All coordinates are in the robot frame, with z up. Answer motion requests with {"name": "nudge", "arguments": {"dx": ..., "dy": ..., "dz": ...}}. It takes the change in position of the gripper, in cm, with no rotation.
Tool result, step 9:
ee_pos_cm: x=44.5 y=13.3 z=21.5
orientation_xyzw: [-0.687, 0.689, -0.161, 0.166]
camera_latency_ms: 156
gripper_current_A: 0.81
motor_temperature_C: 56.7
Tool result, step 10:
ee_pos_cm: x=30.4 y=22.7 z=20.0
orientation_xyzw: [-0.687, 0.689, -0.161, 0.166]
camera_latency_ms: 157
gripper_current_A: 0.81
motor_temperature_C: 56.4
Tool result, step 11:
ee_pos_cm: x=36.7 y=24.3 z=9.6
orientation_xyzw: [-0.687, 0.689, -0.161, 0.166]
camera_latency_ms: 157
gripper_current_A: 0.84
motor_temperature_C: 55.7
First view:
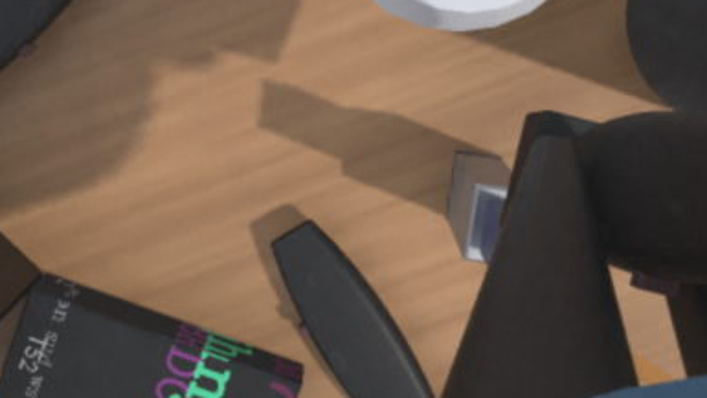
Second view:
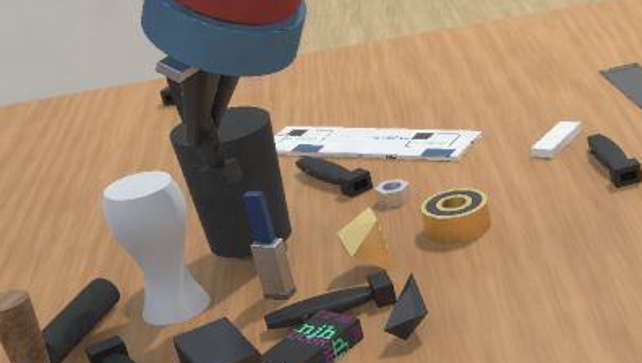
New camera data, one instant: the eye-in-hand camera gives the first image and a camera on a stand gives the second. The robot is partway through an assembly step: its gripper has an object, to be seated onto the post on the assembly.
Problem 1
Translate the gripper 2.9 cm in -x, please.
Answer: {"name": "nudge", "arguments": {"dx": -2.9, "dy": 0.0, "dz": 0.0}}

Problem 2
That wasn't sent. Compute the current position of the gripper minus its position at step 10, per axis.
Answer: x=6.3 y=1.6 z=-10.4
